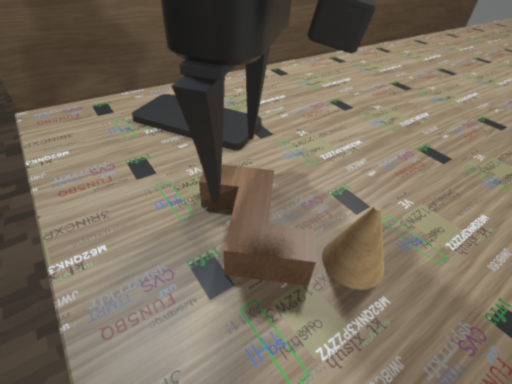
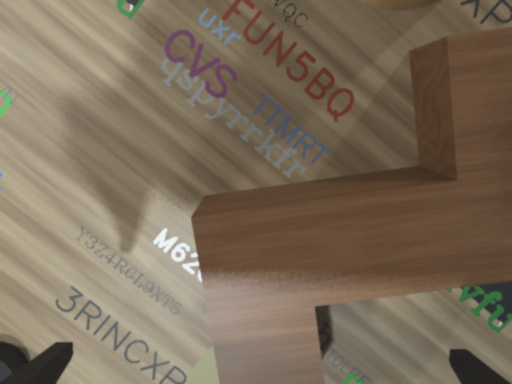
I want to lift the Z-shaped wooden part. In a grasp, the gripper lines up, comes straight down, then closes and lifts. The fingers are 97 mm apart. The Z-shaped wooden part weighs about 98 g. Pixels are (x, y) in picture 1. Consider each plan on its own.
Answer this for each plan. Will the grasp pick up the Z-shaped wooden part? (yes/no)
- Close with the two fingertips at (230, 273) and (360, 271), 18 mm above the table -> no
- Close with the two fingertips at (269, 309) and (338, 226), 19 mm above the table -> no
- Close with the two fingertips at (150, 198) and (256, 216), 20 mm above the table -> no
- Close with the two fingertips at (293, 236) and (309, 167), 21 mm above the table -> no
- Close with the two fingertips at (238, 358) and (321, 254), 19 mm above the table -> no
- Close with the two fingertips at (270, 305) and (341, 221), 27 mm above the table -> no
